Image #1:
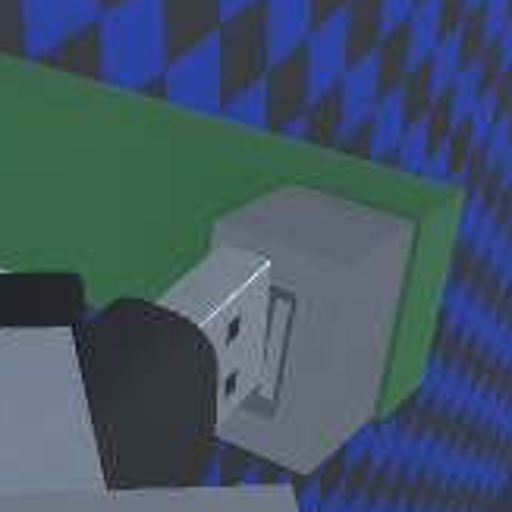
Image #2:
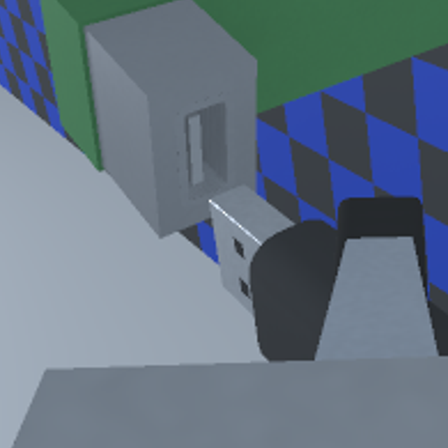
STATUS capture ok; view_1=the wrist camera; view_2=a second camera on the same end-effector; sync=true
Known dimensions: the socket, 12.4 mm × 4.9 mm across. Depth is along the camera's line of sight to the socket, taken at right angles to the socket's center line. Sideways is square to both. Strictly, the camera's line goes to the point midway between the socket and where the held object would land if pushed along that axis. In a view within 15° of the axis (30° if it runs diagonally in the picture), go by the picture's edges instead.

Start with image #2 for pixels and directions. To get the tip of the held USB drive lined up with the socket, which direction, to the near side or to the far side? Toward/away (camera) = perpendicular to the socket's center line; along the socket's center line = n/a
Near side
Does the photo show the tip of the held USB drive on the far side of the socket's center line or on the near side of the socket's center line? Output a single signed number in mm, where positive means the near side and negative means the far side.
-5.2
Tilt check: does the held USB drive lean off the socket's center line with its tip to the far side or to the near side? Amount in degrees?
Far side, 10°
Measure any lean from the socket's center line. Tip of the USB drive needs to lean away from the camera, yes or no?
No
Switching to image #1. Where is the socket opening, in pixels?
(261, 349)
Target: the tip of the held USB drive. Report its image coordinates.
(243, 312)
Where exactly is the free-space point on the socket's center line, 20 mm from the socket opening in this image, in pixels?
(136, 435)
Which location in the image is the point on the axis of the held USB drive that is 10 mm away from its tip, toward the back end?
(176, 375)
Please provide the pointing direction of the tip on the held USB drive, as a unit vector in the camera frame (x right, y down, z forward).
[0.60, -0.43, 0.68]
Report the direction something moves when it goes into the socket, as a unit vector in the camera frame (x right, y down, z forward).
[0.59, -0.25, 0.77]
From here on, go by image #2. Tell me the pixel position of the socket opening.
(207, 152)
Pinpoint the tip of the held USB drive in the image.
(233, 235)
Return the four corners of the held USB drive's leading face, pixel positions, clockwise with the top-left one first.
(207, 197), (244, 182), (256, 270), (221, 286)
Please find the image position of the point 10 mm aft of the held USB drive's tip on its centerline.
(282, 278)
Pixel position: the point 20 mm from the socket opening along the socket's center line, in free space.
(309, 263)
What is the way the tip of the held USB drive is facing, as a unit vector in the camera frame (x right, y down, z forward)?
[-0.63, -0.39, 0.67]
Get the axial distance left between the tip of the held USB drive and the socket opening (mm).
7.1 mm
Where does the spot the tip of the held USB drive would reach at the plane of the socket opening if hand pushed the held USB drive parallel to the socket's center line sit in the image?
(200, 198)
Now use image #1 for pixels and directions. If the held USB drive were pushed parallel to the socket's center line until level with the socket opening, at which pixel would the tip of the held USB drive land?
(283, 286)
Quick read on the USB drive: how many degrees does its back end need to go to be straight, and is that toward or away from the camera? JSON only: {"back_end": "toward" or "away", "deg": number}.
{"back_end": "toward", "deg": 9}
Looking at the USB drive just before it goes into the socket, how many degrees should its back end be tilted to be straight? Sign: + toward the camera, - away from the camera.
+9°
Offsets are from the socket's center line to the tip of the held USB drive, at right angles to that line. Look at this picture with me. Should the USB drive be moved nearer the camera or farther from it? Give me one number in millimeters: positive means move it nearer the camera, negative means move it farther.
-5.6 mm
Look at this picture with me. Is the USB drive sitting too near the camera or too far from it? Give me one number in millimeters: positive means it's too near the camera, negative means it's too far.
+5.6 mm
